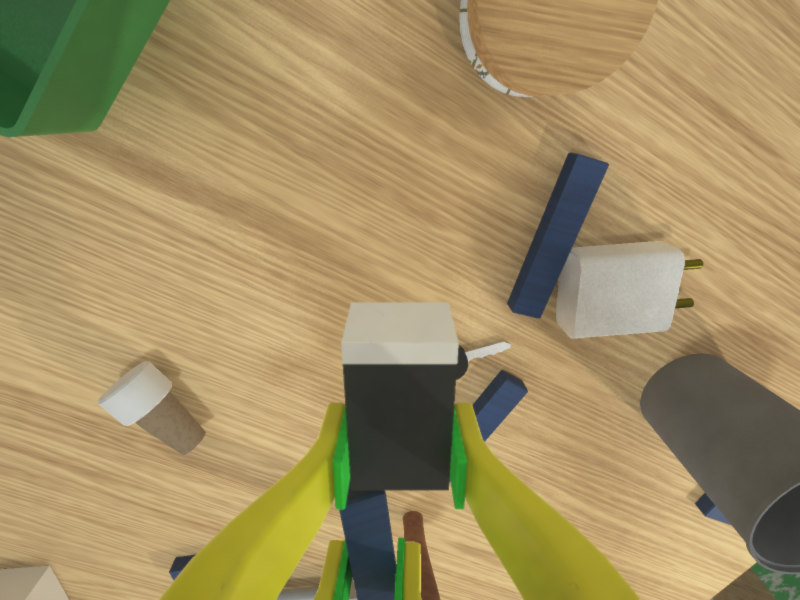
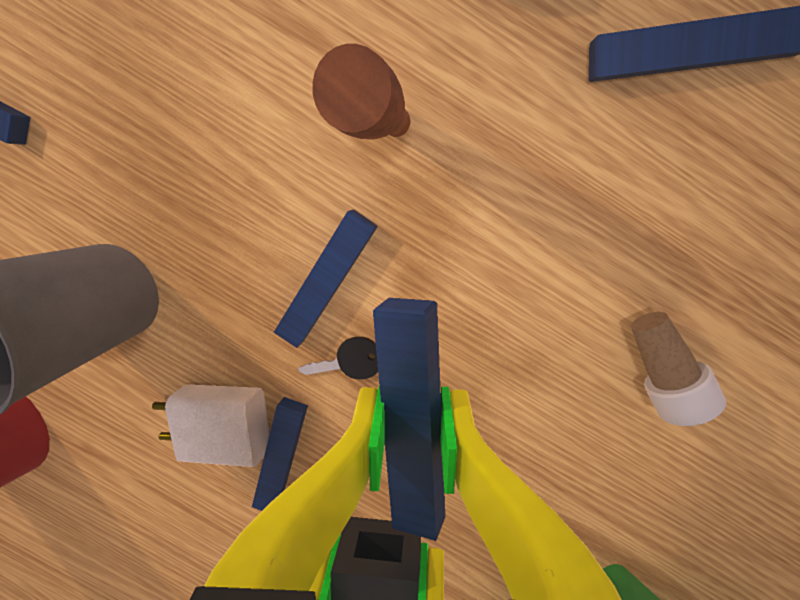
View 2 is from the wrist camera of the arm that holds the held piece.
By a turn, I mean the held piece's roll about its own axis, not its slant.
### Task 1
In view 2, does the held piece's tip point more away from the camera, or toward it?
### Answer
Away
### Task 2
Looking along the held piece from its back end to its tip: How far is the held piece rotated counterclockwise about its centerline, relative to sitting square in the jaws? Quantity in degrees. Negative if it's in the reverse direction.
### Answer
-20
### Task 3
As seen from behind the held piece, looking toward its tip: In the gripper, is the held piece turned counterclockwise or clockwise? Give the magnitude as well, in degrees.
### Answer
20 deg clockwise
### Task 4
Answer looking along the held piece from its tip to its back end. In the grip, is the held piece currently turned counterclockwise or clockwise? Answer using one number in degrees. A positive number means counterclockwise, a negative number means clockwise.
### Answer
20
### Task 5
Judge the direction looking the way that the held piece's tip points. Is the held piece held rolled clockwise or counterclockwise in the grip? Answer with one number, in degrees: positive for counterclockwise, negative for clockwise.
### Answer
-20
